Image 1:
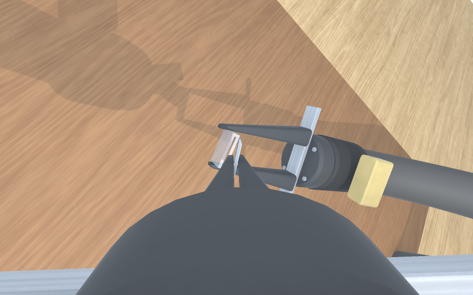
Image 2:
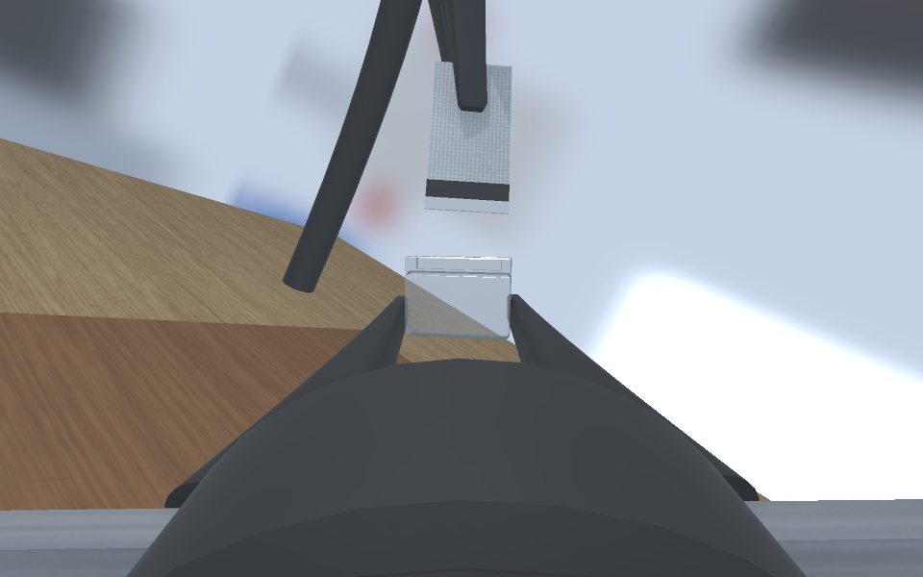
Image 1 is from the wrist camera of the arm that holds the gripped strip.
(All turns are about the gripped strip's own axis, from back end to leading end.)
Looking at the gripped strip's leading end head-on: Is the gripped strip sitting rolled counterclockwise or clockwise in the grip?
counterclockwise
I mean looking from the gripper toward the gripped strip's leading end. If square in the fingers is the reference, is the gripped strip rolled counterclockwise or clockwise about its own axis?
clockwise
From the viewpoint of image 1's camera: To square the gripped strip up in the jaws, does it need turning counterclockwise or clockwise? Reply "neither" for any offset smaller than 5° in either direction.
counterclockwise
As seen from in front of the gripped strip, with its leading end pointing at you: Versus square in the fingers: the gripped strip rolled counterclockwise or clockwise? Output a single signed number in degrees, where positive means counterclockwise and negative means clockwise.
14.8
